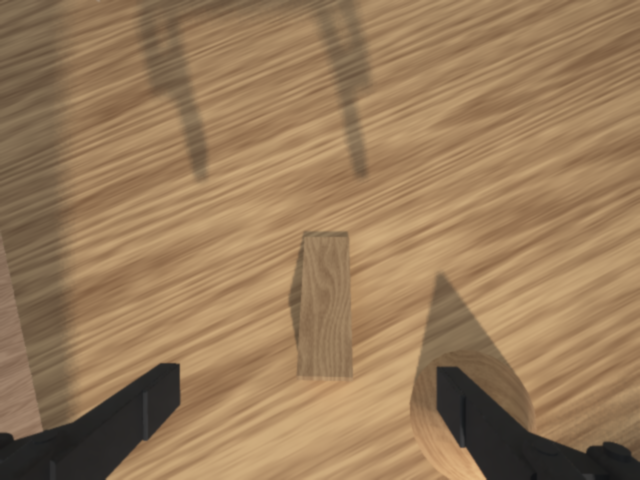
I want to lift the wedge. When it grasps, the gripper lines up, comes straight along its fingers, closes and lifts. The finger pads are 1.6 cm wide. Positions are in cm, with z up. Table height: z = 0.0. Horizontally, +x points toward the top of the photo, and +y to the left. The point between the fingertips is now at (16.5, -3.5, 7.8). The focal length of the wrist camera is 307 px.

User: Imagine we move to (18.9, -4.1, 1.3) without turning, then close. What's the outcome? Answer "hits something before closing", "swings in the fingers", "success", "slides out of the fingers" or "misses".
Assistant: success
